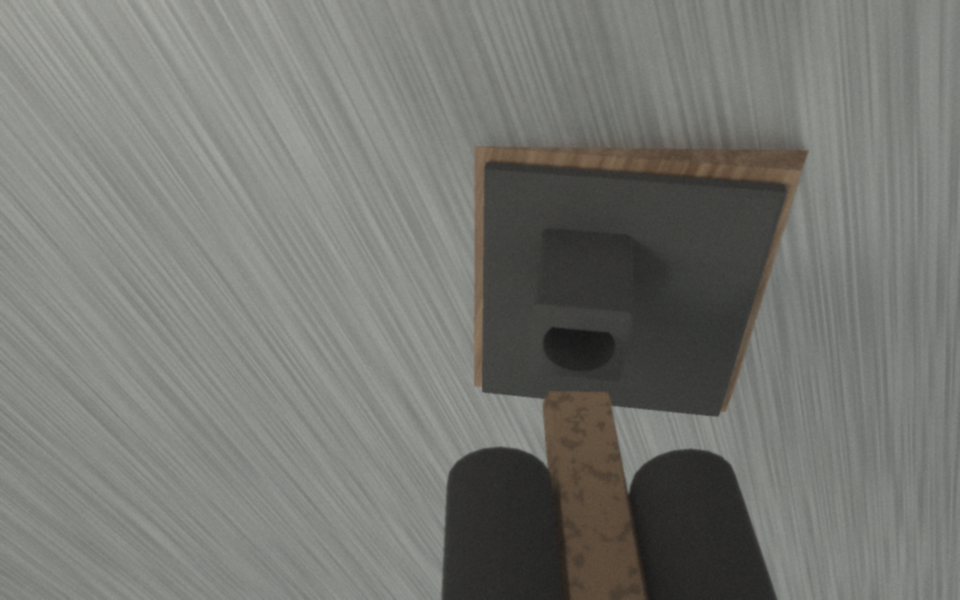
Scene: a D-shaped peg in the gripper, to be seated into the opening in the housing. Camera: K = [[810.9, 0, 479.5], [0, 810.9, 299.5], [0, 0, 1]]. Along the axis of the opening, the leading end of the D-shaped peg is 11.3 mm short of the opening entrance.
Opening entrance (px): (578, 346)
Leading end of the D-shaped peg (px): (576, 406)
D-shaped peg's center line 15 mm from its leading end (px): (589, 497)
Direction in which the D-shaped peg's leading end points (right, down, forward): [0.00, -0.58, 0.82]
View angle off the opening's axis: 44.1°
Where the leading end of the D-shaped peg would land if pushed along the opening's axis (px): (580, 344)
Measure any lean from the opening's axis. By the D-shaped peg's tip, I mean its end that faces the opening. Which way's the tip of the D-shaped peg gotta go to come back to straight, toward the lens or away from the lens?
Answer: Toward
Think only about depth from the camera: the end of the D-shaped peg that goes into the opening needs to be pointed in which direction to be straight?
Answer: Toward the camera
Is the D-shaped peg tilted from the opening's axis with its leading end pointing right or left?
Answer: Left
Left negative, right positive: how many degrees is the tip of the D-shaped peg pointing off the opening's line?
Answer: -7.6°
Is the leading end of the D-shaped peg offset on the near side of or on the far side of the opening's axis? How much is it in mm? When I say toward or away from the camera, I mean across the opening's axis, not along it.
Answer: 0.3 mm to the near side
